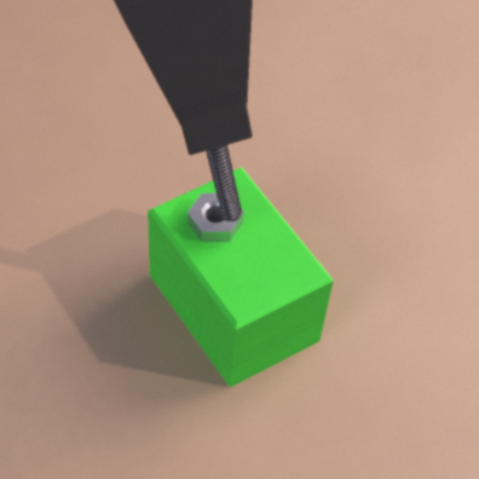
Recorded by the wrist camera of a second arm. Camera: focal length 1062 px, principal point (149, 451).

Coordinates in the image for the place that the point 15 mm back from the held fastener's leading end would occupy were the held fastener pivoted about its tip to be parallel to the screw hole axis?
(235, 177)

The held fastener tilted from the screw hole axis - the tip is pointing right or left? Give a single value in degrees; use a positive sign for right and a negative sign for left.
12

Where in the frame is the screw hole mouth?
(215, 212)

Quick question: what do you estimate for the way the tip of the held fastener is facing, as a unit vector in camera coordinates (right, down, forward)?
[0.23, 0.51, 0.83]

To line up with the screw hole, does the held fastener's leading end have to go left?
Yes

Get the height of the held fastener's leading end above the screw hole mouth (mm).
4.8

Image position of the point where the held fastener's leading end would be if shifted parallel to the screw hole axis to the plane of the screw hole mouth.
(231, 226)

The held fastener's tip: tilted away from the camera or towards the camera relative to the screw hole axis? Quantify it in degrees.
3 degrees towards

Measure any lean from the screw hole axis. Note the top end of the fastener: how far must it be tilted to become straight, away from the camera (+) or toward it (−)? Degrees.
-3°

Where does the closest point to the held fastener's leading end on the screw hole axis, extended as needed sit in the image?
(216, 200)

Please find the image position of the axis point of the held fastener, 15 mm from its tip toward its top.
(223, 175)

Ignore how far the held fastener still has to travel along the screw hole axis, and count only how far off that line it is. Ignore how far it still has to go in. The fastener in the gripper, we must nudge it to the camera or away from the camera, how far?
Away from the camera, 4.6 mm.

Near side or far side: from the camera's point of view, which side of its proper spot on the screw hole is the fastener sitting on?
Near side

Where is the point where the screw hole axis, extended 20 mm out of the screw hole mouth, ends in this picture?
(218, 162)

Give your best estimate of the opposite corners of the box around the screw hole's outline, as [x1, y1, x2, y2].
[205, 203, 226, 220]

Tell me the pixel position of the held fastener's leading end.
(232, 214)

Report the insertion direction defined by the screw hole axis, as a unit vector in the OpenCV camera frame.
[0.02, 0.46, 0.89]
